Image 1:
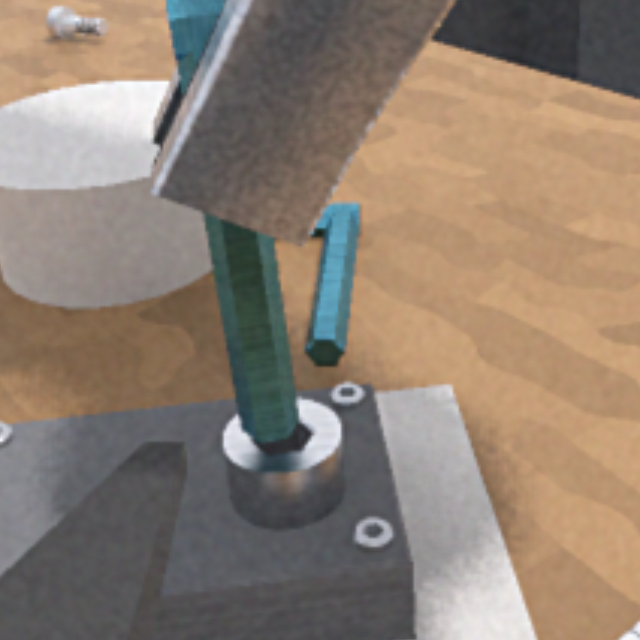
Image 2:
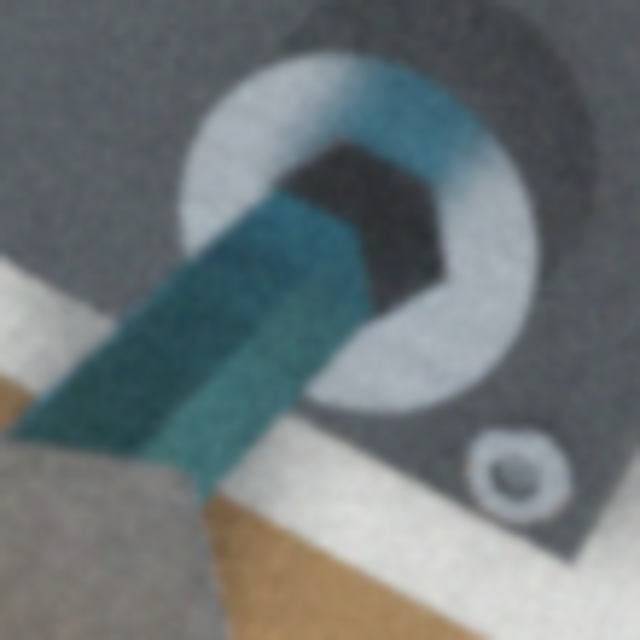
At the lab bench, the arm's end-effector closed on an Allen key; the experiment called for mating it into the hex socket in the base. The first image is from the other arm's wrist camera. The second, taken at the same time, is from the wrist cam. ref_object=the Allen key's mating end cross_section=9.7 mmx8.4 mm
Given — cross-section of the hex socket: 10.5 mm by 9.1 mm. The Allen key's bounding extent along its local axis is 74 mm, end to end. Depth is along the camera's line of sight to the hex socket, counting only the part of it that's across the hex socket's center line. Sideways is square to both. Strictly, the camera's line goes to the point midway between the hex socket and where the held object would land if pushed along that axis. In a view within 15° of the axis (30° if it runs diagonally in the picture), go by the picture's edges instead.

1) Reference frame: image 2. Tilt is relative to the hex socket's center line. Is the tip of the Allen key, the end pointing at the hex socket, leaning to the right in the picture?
Yes
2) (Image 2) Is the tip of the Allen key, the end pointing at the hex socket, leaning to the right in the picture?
Yes
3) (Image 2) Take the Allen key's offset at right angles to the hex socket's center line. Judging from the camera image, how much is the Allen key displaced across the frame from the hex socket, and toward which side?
1.2 mm toward the left
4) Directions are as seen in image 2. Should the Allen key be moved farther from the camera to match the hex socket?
No
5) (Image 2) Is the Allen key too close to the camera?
No.
